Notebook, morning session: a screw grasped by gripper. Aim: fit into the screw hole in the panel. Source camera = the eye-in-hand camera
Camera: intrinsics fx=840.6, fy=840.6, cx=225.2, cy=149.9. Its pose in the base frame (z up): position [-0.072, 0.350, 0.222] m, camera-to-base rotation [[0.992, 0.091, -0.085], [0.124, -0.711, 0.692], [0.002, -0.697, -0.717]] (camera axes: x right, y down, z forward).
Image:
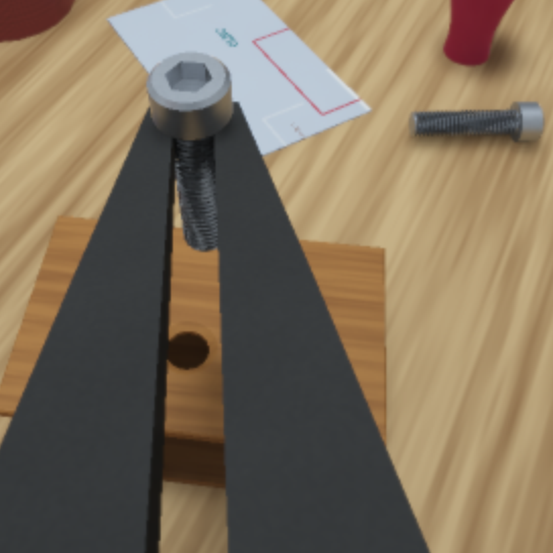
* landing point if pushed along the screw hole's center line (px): (208, 354)
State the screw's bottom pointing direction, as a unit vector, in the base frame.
[0.04, 0.04, -1.00]
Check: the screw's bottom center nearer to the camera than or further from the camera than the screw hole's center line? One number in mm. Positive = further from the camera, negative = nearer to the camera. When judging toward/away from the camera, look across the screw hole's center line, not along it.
-2.1
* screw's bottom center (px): (205, 235)
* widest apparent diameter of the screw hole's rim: 44 px
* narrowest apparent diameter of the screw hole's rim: 38 px
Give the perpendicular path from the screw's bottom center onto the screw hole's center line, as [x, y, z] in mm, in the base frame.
[-4.8, 1.2, 0.0]
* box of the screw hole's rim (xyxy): [165, 328, 209, 367]
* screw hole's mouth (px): (187, 347)
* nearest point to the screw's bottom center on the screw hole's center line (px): (180, 227)
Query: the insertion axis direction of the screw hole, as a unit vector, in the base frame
[0.00, 0.00, -1.00]
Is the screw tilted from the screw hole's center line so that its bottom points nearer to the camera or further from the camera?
further
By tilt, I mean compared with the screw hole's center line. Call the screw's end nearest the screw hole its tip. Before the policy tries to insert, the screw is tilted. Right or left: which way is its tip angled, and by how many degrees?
Right, 3 degrees
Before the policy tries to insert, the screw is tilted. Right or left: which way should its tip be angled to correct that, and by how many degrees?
Left, 3 degrees
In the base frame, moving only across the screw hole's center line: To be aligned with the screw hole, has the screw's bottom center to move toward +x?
no
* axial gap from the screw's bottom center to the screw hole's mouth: 41.2 mm
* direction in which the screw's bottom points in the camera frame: [0.05, 0.67, 0.74]
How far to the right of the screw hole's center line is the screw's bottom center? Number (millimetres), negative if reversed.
4.5
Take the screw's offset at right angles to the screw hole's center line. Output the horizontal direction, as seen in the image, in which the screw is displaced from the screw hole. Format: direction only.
right
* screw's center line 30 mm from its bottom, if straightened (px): (202, 113)
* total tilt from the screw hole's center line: 4°
